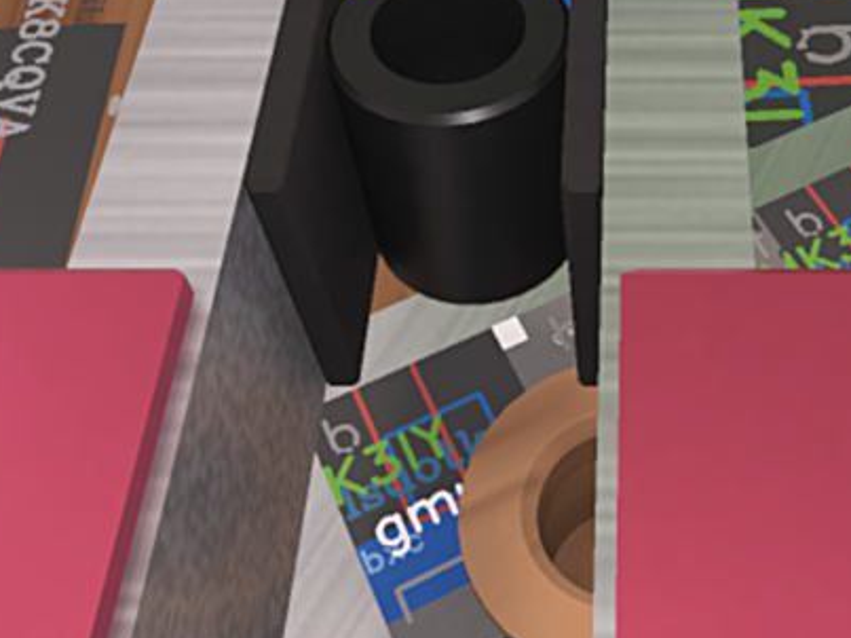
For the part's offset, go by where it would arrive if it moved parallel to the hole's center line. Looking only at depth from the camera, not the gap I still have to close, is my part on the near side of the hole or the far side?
It's on the far side.
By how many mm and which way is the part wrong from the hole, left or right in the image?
9 mm left
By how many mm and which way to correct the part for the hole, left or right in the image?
9 mm right
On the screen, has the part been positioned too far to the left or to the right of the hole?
It has been positioned too far to the left.
